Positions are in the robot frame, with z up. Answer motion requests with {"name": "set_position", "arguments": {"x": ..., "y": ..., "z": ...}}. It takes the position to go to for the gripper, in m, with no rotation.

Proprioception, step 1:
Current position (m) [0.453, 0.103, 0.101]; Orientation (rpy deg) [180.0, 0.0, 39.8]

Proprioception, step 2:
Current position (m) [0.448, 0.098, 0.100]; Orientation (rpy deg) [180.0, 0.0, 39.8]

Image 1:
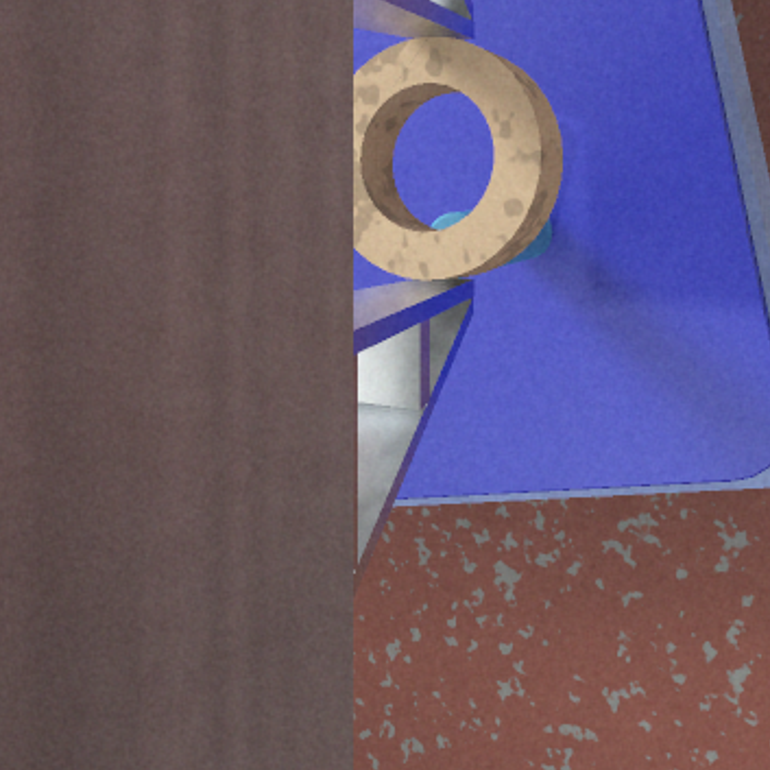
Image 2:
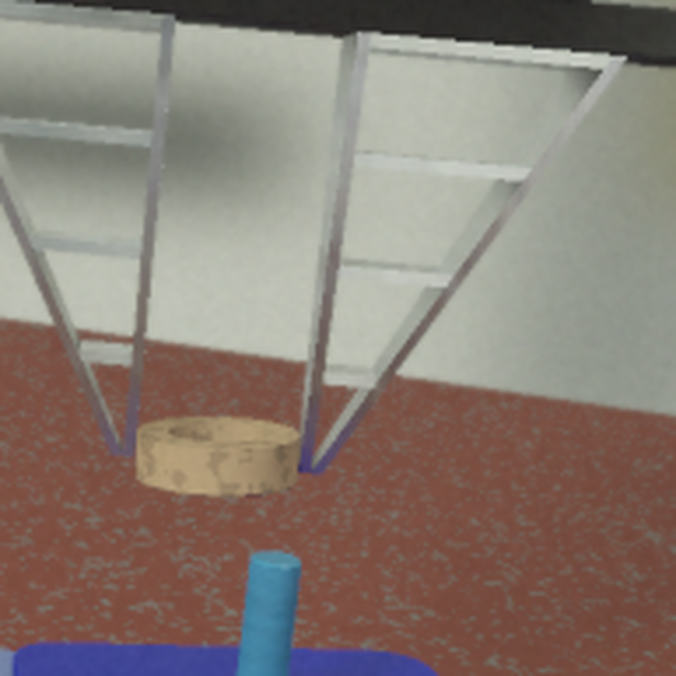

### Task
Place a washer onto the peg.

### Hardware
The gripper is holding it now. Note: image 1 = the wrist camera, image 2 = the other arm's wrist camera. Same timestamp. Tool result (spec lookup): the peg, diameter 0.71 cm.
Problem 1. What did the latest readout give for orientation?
[180.0, 0.0, 39.8]

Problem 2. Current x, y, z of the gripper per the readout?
[0.448, 0.098, 0.100]

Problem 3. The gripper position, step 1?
[0.453, 0.103, 0.101]
